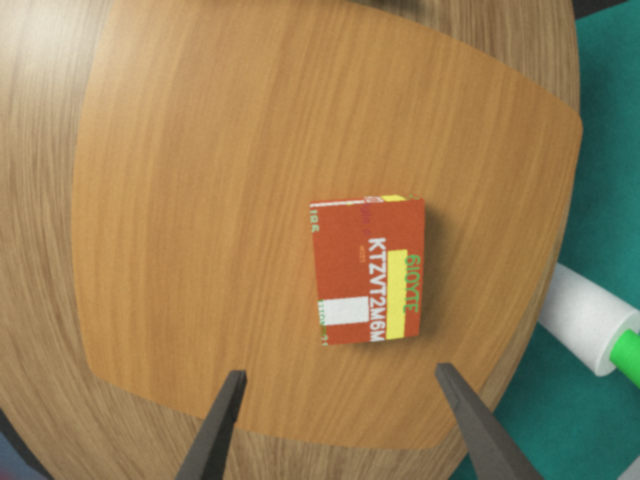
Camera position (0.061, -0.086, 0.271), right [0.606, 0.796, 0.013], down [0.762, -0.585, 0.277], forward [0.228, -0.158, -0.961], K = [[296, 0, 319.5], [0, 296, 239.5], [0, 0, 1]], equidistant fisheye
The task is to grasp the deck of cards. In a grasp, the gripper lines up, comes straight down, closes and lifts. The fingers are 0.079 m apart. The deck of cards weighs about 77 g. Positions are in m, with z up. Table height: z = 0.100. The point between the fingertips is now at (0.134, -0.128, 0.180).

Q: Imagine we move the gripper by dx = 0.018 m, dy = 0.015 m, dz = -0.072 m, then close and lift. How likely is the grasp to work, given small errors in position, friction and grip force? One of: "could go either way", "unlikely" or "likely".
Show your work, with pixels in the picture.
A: Open fingertips: (307, 304) and (429, 300)
Their height above the table: 0.008 m
Way in: clear.
The fingers overlap it by 0.010 m from their tips.
Width at the pads: 0.062 m
Once gripped, the pads press on it about 5° from head-on.
Weight: about 77 g
Center of mass: (368, 272), 0.022 m horizontally from the middle of where it's gripped
The pads can hold that.
Answer: likely

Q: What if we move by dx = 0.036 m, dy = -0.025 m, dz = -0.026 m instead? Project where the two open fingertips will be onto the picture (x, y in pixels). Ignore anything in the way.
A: (269, 401) and (408, 396)

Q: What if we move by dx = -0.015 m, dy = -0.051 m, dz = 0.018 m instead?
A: (140, 418) and (319, 438)
